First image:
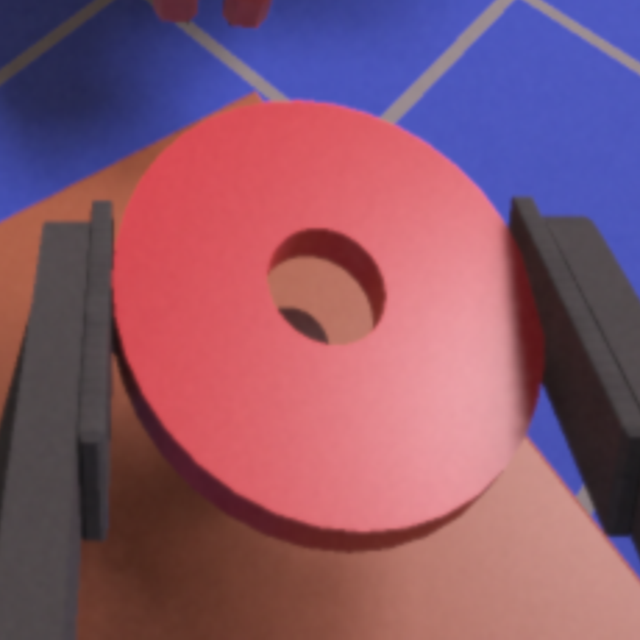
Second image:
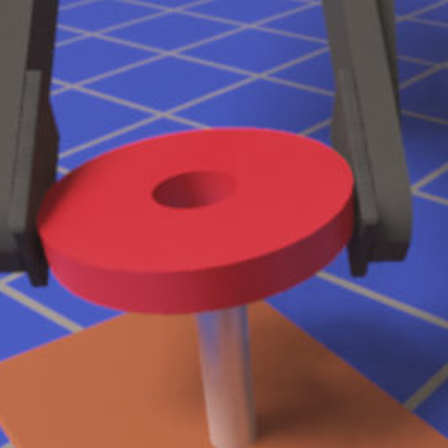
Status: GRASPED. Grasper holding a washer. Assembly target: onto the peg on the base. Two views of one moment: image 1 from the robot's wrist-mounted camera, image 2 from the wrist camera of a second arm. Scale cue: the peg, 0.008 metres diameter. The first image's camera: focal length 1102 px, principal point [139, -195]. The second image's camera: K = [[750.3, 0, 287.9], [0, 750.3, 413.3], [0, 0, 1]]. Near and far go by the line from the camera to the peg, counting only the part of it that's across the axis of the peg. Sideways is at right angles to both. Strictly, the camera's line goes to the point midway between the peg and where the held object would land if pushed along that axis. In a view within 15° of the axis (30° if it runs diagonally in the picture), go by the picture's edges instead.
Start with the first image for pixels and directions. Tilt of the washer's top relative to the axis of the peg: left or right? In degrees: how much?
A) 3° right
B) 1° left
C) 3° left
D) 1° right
A
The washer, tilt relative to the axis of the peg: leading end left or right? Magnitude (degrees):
3° left
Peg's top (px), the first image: [291, 344]
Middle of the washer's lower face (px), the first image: [315, 312]
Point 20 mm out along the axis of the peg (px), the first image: [317, 250]
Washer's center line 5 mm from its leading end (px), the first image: [324, 289]
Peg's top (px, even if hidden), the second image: [217, 275]
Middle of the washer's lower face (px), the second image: [201, 230]
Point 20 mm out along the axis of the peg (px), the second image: [203, 139]
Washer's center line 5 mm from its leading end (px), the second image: [196, 196]
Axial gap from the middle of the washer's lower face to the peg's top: 7 mm
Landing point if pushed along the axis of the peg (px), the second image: [207, 276]
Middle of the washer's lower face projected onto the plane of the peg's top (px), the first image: [305, 344]
